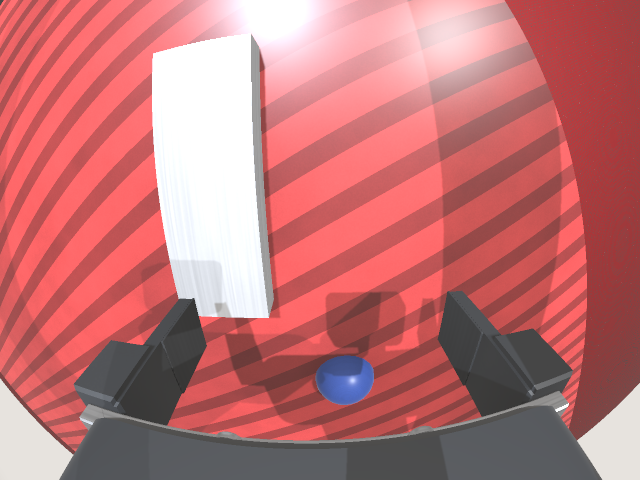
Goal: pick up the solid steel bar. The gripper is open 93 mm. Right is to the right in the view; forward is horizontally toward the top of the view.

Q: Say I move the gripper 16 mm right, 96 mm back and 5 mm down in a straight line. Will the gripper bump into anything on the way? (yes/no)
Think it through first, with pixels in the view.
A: Path of the gripper's tip: (321, 324) to (347, 447)
Height above the table: 41 mm to 37 mm
Nothing is in the way.
Answer: no
